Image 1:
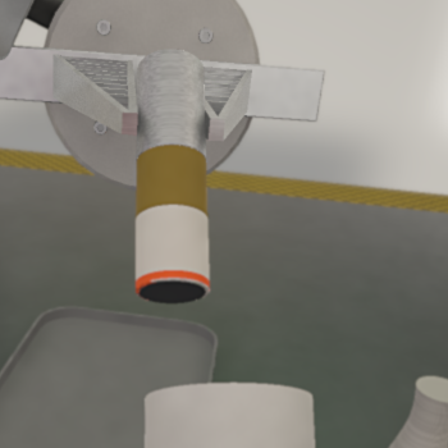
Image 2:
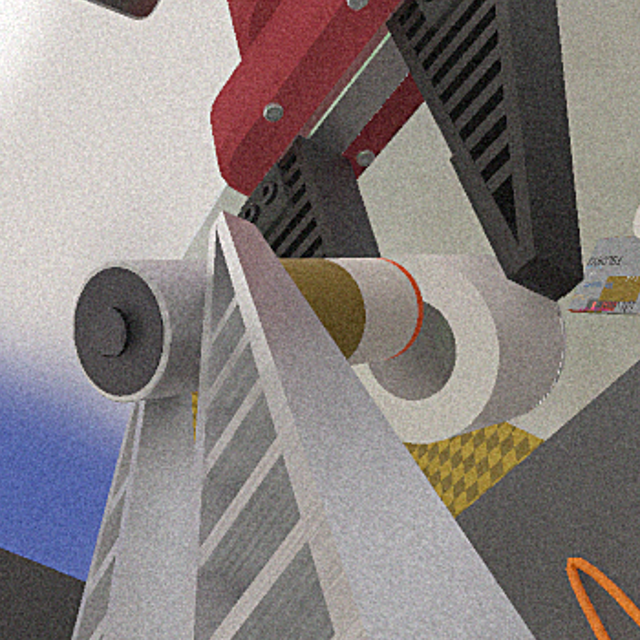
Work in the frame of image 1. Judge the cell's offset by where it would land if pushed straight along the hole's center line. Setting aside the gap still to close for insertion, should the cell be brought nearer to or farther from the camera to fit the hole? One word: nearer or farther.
farther
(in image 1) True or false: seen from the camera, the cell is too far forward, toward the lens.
True
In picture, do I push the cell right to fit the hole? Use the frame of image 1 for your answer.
Yes
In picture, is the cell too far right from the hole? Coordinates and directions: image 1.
No
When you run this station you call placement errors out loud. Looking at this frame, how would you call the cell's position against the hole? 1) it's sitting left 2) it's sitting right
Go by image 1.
1
